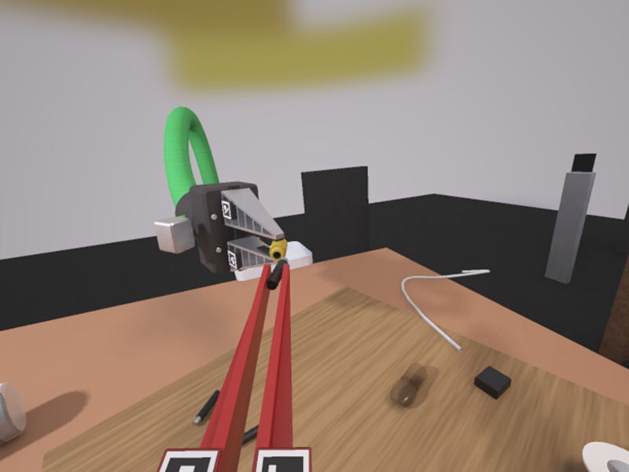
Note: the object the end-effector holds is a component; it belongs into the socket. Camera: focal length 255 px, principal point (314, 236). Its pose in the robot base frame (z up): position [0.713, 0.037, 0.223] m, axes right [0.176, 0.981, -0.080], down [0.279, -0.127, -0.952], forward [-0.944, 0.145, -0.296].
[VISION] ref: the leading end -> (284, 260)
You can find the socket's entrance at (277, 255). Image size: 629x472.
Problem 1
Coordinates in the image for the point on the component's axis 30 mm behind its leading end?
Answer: (272, 283)
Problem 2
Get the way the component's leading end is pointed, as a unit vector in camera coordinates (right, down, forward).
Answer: [0.15, -0.39, 0.91]
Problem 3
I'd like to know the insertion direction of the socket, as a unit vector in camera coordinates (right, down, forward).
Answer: [-0.04, -0.31, 0.95]
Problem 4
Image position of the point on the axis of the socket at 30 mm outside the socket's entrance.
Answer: (272, 273)
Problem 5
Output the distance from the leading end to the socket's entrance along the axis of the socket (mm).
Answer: 10.8 mm
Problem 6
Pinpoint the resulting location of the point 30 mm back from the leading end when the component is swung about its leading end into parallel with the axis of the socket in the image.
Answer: (281, 280)
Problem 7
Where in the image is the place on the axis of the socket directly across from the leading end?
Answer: (275, 261)
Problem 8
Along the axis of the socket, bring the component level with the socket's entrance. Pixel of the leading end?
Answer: (285, 254)
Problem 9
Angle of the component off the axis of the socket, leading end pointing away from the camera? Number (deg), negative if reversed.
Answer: -7.1
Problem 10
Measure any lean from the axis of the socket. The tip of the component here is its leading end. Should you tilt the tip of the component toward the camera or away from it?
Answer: away
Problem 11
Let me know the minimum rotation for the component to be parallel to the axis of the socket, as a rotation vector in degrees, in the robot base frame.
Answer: [0, -4, 11]
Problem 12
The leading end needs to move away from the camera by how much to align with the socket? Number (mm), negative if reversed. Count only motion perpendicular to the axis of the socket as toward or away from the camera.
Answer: +2.0
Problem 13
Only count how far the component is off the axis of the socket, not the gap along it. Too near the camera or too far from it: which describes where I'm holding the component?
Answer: Too near the camera.
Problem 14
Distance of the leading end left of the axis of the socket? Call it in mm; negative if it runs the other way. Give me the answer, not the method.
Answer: -6.4
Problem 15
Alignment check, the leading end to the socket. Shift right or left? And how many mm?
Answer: Left, 6.4 mm
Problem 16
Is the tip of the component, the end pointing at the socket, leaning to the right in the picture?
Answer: Yes
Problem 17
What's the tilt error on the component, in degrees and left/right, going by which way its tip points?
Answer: 9.5° right
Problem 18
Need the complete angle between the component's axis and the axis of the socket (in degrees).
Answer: 11.9°
